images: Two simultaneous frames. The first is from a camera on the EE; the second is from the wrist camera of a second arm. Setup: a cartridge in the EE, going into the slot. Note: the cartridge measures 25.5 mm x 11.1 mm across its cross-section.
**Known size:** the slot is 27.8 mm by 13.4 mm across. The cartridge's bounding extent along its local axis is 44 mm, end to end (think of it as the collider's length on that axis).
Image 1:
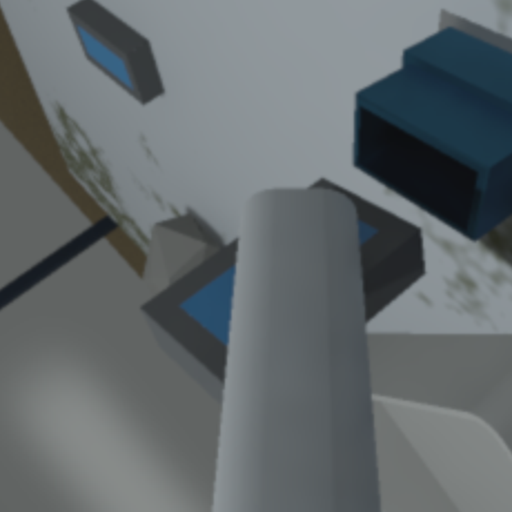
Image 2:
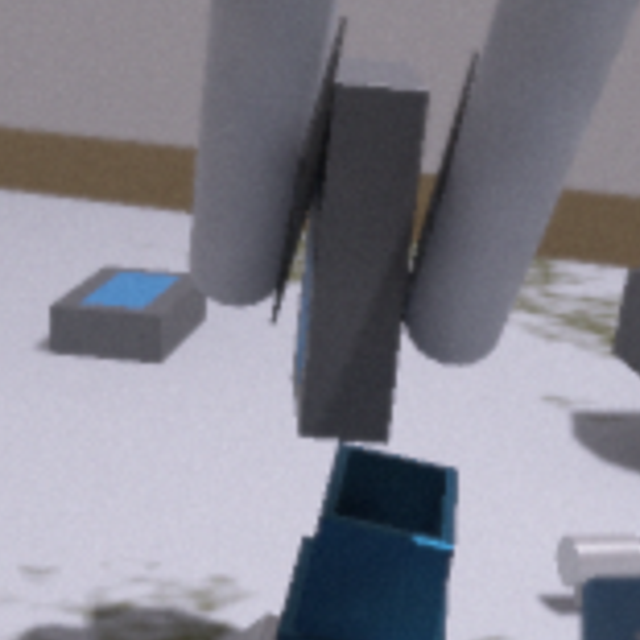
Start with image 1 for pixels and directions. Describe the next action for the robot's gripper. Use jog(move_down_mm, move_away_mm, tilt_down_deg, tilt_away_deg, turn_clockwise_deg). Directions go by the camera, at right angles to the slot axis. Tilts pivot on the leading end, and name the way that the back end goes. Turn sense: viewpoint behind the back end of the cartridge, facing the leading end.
jog(-4.8, -7.9, -4, -4, 8)
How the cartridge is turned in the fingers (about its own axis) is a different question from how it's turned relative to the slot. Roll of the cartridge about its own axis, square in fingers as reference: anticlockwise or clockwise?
anticlockwise
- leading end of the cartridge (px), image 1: [373, 223]
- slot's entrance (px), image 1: [412, 167]
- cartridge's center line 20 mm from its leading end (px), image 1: [294, 283]
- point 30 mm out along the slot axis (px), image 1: [289, 245]
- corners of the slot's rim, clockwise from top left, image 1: [359, 105], [478, 172], [466, 231], [357, 163]
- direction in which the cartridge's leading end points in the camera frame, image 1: [0.74, -0.57, 0.35]
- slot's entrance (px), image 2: [393, 490]
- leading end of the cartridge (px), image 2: [337, 410]
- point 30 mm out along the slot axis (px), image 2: [444, 268]
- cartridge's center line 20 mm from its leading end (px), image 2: [354, 259]
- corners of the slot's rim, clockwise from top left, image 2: [350, 446], [446, 469], [441, 539], [334, 514]
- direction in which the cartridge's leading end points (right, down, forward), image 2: [-0.08, 0.97, 0.25]
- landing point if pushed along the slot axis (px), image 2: [324, 471]
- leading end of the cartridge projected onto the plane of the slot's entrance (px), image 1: [403, 203]
